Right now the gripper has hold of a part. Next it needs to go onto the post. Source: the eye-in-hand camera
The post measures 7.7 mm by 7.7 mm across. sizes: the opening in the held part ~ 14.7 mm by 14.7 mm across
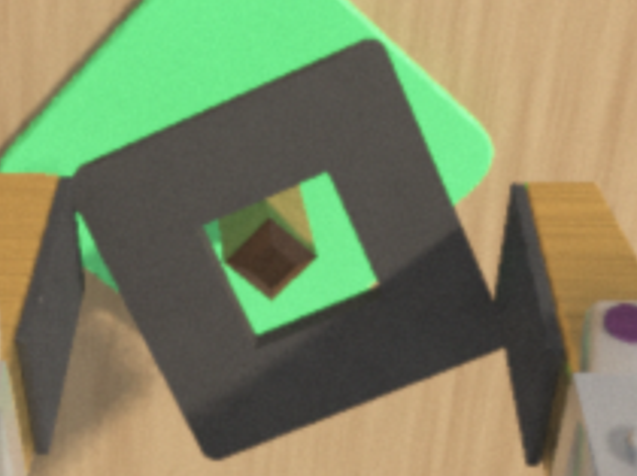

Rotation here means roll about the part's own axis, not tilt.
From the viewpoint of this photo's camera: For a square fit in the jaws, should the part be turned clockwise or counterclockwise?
Clockwise
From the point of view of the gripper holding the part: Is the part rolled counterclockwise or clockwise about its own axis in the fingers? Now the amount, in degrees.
25 degrees counterclockwise
